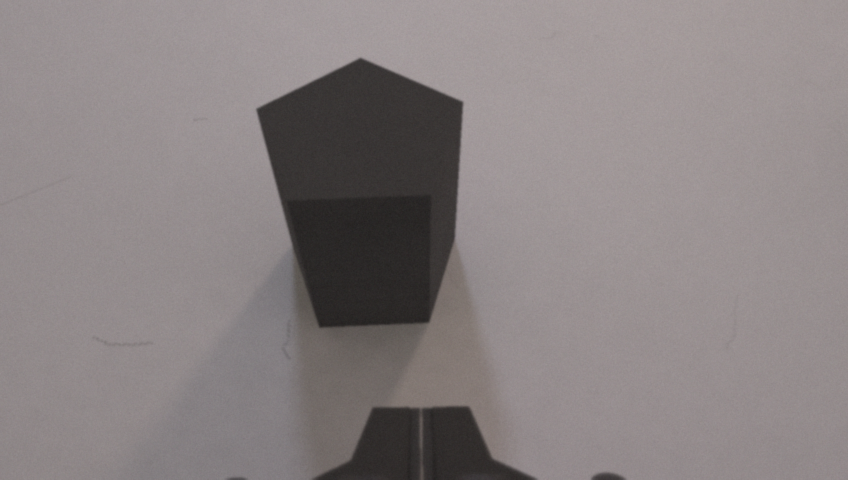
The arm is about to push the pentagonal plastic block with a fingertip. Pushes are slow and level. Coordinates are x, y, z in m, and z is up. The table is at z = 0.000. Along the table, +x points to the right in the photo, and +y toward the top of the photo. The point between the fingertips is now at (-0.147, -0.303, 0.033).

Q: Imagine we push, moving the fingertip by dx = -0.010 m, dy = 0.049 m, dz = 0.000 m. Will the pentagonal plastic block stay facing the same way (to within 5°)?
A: Yes.
